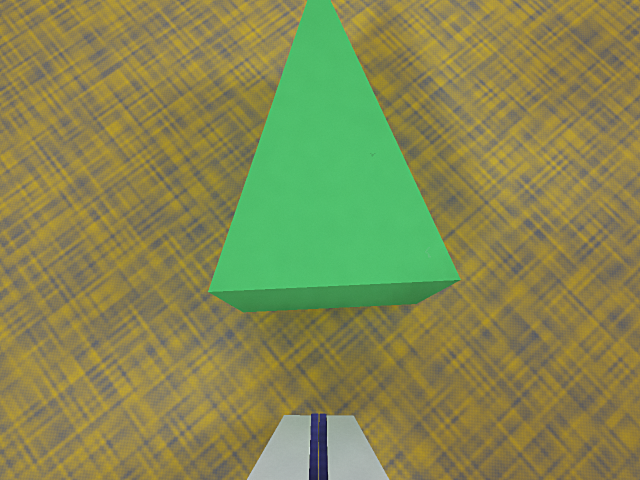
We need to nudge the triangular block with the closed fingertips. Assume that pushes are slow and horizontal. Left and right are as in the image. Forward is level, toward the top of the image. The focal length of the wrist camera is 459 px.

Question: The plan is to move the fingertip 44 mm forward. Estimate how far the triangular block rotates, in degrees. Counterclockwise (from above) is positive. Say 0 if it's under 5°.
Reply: 0

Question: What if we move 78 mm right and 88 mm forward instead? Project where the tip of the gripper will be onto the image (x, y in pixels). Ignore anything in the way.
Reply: [591, 97]

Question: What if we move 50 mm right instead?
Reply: [527, 426]
